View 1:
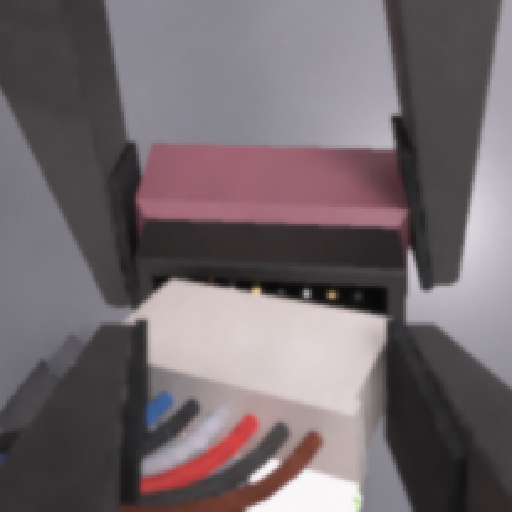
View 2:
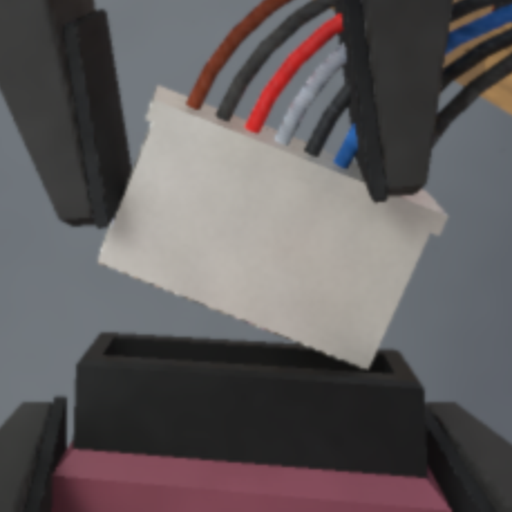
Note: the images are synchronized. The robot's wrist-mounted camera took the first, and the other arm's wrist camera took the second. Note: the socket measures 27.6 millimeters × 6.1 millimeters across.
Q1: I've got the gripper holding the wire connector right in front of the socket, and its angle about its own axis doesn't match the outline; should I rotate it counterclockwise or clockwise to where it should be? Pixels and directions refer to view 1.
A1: Rotate it 8° clockwise.

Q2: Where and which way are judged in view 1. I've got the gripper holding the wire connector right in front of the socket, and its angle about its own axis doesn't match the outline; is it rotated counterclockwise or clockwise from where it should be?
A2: It's rotated 8° counterclockwise from where it should be.

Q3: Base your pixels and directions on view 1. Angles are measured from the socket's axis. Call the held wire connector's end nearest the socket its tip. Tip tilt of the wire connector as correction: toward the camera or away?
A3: As correction, the tip should be tilted 13° toward the camera.

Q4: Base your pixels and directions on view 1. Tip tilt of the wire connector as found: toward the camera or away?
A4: As found, the tip is tilted 13° away from the camera.

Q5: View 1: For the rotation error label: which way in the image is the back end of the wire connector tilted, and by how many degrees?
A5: Left, 23°

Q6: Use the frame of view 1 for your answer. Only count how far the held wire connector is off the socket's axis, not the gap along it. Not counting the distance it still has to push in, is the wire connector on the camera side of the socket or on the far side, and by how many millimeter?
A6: On the camera side, 2.5 mm.

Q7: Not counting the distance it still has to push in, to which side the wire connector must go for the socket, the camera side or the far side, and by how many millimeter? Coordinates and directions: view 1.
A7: To the far side, 2.5 mm.

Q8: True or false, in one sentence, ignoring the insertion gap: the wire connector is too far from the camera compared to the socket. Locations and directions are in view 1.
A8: False, it is not too far from the camera.

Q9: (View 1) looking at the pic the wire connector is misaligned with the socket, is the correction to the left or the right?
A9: to the left

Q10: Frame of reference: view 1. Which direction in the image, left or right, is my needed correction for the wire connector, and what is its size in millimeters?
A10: Left, 1.3 mm

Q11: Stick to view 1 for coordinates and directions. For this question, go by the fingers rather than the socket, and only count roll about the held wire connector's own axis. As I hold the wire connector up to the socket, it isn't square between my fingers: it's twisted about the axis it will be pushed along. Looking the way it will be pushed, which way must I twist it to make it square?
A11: Clockwise
